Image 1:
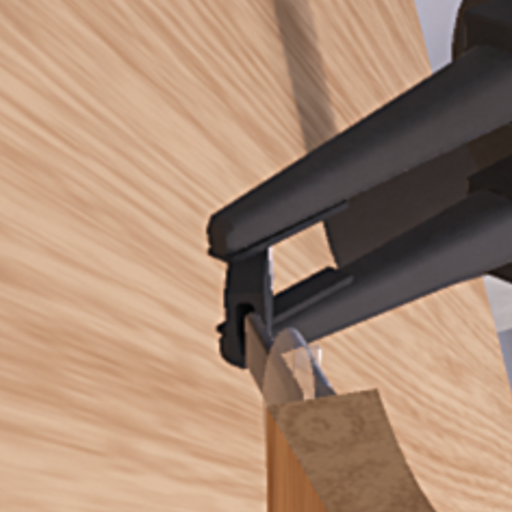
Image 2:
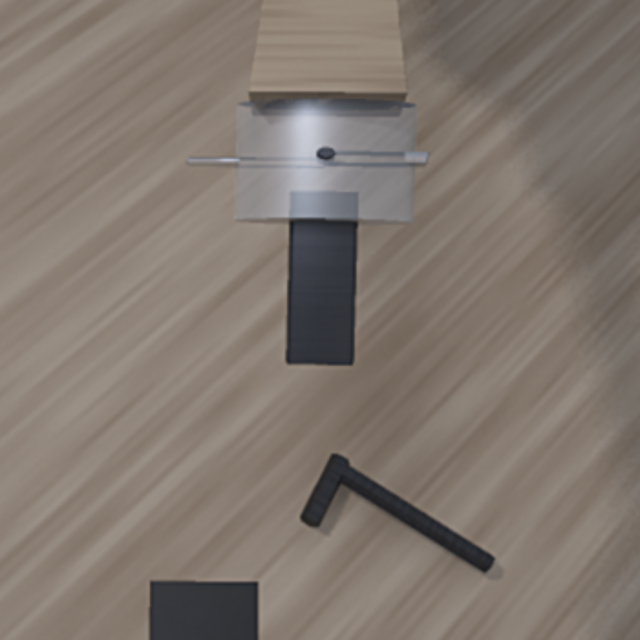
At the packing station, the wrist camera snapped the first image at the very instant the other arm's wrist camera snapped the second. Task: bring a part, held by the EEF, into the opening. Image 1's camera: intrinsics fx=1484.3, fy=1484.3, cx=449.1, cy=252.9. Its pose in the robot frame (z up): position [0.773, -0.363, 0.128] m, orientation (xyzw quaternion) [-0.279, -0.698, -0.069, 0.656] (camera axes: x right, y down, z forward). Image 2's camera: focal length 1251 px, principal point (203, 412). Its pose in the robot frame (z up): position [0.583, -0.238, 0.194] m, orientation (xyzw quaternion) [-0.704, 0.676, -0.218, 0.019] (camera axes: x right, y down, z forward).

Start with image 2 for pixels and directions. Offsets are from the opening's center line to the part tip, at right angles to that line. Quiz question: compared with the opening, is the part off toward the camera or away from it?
Toward it
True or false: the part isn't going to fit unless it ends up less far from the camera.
False
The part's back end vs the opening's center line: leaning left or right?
Right
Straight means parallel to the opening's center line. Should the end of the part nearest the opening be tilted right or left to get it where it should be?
right
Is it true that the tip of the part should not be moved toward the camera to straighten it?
No
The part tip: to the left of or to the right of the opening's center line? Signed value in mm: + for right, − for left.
12
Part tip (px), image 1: (252, 340)
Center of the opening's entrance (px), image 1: (246, 329)
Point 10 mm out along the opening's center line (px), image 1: (242, 370)
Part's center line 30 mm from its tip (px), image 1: (331, 483)
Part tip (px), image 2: (319, 365)
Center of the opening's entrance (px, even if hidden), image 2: (204, 584)
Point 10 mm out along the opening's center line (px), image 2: (205, 487)
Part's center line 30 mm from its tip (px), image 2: (327, 73)
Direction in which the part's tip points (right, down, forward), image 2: [-0.02, 1.00, 0.02]
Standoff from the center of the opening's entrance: 22 mm
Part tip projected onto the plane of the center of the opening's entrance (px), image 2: (322, 582)
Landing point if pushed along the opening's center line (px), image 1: (259, 248)
